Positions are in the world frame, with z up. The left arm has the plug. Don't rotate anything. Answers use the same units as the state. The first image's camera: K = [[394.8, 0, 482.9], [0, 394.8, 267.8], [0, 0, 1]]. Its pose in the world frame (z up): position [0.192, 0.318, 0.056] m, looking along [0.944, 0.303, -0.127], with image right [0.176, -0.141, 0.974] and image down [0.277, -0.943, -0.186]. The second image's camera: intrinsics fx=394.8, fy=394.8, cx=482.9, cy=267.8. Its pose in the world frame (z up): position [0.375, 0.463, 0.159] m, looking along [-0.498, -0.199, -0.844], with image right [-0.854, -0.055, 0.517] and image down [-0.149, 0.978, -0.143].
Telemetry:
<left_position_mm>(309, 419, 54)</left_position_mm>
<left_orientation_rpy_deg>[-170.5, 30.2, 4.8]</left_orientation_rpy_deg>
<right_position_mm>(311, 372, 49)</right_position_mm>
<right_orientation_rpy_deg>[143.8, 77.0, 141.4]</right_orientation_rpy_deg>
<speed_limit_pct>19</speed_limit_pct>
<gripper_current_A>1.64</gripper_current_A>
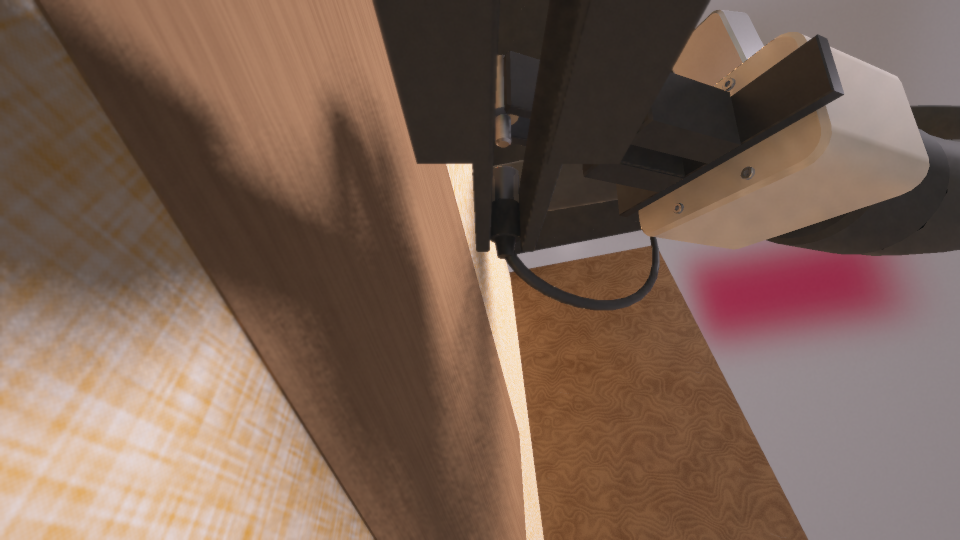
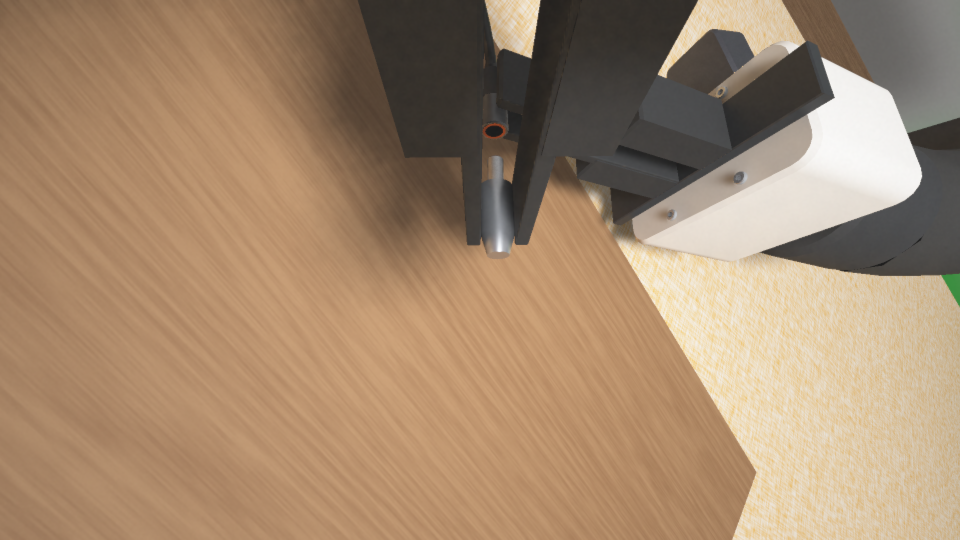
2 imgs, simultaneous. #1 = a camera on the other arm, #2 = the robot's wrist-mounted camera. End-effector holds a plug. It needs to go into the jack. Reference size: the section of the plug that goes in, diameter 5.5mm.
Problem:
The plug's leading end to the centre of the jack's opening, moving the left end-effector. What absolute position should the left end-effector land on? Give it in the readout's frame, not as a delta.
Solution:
(309, 408, 52)
